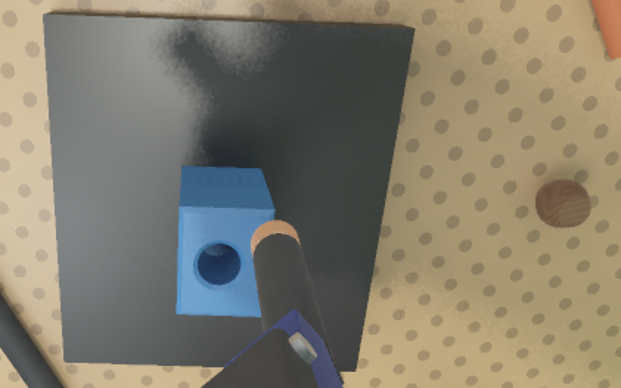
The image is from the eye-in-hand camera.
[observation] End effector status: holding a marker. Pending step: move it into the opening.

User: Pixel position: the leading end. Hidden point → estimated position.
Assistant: [274, 242]
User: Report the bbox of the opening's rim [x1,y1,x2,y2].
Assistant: [197, 245, 241, 286]
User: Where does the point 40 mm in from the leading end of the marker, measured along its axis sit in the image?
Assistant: [287, 300]
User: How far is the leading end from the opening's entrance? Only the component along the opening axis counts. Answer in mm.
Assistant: 20.9 mm
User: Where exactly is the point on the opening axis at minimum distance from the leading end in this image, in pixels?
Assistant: [221, 289]
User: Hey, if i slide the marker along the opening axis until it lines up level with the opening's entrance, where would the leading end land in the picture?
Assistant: [268, 221]
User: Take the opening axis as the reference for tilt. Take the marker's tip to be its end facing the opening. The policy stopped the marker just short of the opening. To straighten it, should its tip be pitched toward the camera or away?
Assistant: Its tip should be pitched away from the camera.
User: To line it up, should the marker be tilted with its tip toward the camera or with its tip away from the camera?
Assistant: Tilt it 3° with its tip away from the camera.
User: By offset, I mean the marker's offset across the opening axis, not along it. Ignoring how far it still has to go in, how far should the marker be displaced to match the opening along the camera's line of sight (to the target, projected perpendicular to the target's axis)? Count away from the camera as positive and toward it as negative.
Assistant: +11.9 mm
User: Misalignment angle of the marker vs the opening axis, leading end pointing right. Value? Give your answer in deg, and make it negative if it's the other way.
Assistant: 1
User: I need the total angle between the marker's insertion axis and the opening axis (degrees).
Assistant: 4°
